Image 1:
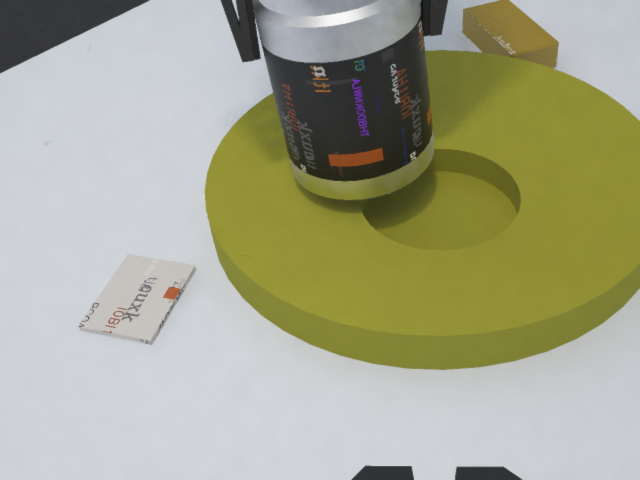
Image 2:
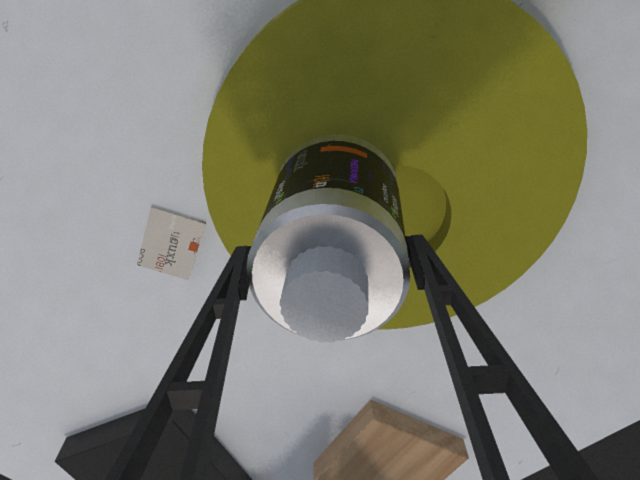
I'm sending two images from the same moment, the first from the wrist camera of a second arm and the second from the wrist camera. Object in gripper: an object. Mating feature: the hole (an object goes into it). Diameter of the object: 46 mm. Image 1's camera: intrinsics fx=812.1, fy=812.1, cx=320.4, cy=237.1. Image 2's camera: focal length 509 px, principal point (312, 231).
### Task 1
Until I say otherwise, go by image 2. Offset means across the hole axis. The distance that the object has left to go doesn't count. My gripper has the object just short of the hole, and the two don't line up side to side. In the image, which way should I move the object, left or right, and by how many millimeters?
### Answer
Right, 18 mm
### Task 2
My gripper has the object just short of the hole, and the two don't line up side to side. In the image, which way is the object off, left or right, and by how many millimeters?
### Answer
Left, 18 mm
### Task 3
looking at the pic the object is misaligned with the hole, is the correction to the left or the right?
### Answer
to the right
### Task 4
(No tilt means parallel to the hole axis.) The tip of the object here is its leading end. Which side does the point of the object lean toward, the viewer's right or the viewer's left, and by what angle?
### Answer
The viewer's right, 5°
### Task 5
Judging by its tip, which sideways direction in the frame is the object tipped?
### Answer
Right
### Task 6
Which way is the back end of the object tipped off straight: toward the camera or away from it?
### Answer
The back end is tipped toward the camera.
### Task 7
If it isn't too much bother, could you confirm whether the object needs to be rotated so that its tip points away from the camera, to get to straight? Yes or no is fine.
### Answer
No
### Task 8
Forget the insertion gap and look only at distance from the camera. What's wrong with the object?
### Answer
Too close to the camera.
